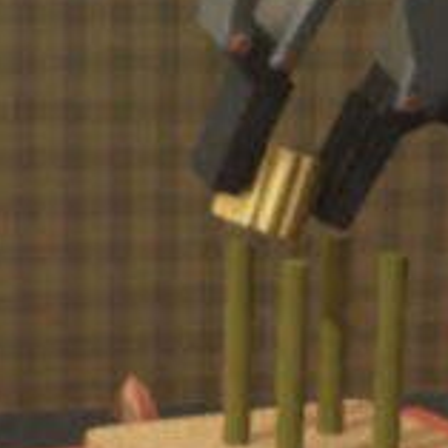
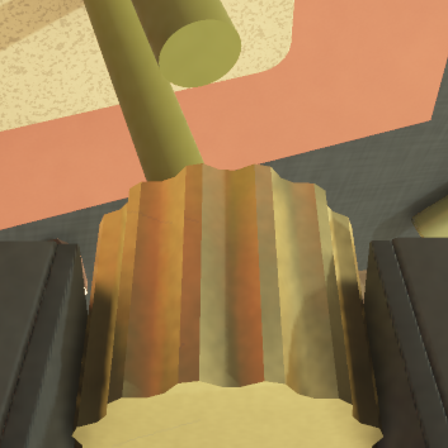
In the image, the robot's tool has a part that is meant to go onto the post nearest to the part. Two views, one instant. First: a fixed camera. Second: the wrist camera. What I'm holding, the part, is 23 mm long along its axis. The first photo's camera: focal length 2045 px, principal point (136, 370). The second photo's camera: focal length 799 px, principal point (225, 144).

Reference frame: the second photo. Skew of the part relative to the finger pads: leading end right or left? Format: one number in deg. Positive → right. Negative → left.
0

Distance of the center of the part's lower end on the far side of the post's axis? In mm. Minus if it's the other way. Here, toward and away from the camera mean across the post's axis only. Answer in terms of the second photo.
-9

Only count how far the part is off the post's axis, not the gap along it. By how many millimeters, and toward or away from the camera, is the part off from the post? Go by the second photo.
9 mm toward the camera.

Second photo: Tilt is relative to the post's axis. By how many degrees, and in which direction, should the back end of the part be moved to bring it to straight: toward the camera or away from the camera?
6°, away from the camera

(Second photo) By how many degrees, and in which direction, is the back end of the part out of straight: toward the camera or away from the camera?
6°, toward the camera
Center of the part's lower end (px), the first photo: (256, 225)
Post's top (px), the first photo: (241, 242)
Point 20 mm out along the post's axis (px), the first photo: (242, 174)
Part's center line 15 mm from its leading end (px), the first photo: (273, 175)
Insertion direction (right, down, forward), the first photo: [-0.01, 0.97, 0.24]
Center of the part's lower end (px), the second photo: (225, 249)
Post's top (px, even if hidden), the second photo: (206, 252)
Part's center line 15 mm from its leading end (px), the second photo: (226, 374)
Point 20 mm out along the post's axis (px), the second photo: (263, 398)
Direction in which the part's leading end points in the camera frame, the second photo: [-0.01, -0.71, 0.70]
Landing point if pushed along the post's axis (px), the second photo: (206, 204)
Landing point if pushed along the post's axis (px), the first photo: (256, 248)
